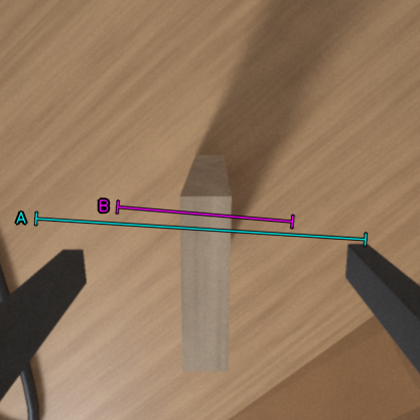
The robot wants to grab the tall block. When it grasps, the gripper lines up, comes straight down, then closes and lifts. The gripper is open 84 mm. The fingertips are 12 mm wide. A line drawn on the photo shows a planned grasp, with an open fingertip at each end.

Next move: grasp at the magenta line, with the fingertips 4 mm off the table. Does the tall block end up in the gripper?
Yes.
